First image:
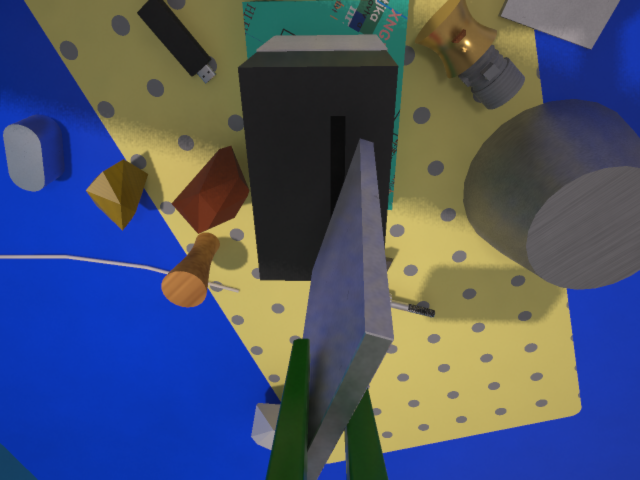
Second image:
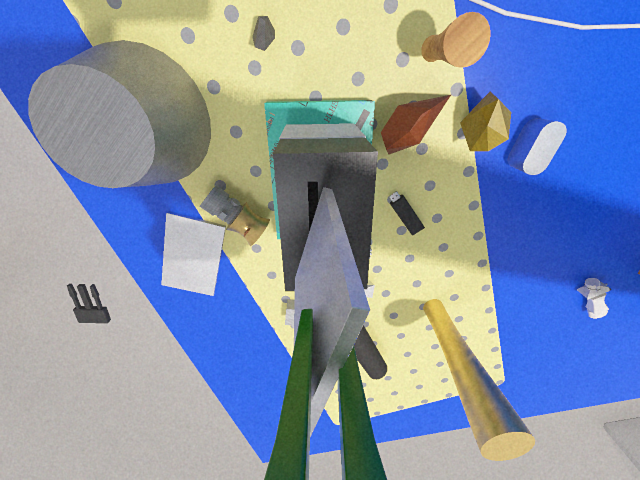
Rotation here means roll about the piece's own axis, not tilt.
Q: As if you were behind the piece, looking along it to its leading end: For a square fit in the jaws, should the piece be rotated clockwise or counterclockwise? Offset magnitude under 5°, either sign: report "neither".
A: Counterclockwise
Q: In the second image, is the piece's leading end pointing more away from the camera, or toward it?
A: Away
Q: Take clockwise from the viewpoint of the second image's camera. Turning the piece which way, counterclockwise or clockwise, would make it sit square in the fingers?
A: Counterclockwise
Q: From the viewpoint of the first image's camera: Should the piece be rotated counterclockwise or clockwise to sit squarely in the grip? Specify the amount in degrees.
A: Counterclockwise, 17°
